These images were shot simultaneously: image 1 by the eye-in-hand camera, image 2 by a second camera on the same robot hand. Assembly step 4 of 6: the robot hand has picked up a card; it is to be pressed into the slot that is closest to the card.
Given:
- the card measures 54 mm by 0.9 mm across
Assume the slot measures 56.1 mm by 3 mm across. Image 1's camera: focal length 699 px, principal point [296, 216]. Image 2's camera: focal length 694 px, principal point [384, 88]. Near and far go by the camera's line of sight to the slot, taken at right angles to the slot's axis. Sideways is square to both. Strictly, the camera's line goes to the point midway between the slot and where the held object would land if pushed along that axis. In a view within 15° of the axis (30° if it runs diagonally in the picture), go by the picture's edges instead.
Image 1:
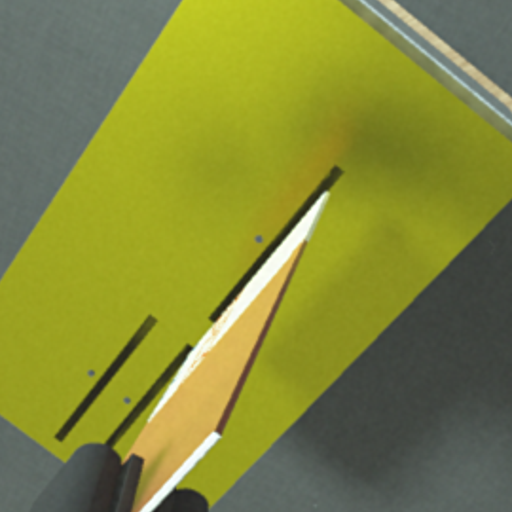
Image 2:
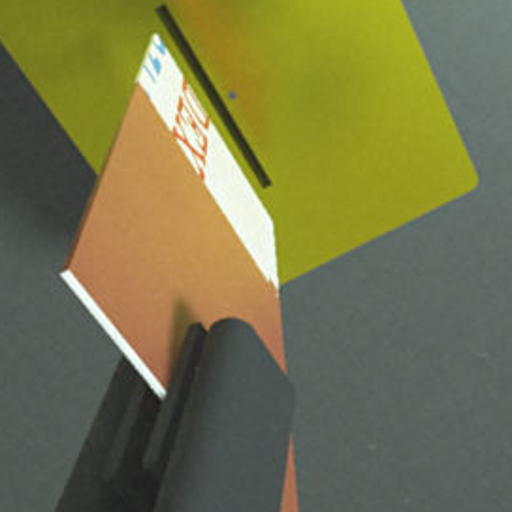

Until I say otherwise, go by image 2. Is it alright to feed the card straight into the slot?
Yes. It's lined up and straight, so guide it straight in.
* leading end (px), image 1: [256, 277]
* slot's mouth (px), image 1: [272, 249]
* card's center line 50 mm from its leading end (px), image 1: [187, 400]
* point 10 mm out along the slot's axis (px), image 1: [263, 264]
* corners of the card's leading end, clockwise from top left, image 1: [322, 195], [326, 197], [197, 350], [194, 347]
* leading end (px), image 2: [216, 134]
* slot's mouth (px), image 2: [217, 102]
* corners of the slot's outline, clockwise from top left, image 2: [153, 9], [165, 3], [272, 184], [263, 189]
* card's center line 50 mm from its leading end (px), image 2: [208, 260]
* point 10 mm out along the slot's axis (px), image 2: [216, 117]
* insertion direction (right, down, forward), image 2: [-0.20, -0.35, 0.91]
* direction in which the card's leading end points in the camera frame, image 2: [-0.20, -0.35, 0.91]
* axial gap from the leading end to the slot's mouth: 18.7 mm
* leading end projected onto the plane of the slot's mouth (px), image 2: [218, 104]
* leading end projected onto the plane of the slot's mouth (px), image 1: [273, 247]
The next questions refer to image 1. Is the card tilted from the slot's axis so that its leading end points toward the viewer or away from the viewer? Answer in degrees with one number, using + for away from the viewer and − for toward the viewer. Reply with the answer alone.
0
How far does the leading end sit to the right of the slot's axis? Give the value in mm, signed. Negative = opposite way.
0.1
